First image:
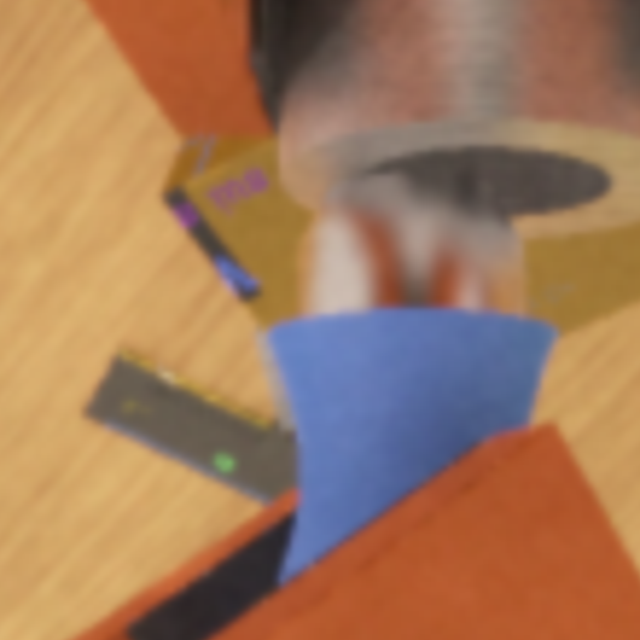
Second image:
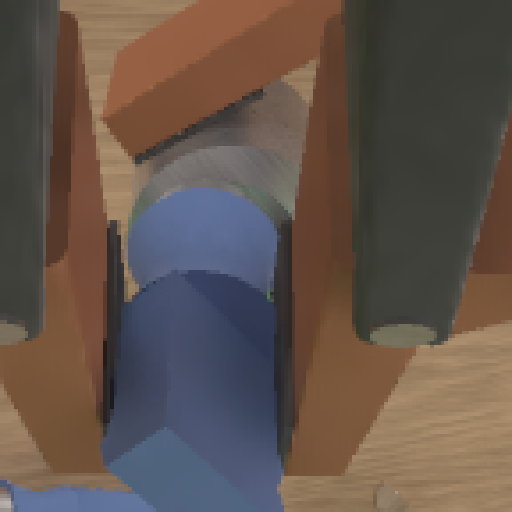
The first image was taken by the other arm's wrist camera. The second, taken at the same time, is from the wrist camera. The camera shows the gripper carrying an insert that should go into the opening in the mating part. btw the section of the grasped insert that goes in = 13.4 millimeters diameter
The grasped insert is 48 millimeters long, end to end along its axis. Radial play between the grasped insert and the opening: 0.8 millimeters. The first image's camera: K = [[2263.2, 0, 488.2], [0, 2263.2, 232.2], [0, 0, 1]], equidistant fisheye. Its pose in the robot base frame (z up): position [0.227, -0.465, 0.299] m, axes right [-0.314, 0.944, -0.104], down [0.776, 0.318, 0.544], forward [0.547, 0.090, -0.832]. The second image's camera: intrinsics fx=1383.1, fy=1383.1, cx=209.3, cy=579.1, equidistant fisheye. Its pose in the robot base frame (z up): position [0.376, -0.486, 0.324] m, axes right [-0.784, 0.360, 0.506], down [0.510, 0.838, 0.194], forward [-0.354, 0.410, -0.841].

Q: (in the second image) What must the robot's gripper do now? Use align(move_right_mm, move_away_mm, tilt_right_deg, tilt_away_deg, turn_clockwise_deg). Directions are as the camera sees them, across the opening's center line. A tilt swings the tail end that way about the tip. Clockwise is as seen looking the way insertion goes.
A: align(3.0, 3.5, 1, -2, 0)
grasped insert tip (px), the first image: (411, 193)
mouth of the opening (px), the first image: (487, 184)
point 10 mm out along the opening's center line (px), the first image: (486, 349)
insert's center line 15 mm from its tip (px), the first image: (413, 444)
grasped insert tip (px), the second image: (206, 215)
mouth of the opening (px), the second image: (232, 240)
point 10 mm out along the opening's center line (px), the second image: (233, 284)
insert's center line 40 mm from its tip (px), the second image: (195, 437)
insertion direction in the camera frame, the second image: [0.00, -0.69, 0.73]
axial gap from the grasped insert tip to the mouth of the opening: 0 mm
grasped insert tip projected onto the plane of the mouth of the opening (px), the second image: (206, 214)
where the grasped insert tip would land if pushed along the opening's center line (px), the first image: (411, 187)
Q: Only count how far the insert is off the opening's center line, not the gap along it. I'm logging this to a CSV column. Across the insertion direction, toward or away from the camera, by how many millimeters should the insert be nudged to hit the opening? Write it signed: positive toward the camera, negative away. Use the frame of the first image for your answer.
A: 1
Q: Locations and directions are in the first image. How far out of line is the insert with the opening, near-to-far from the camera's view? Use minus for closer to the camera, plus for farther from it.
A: +1 mm
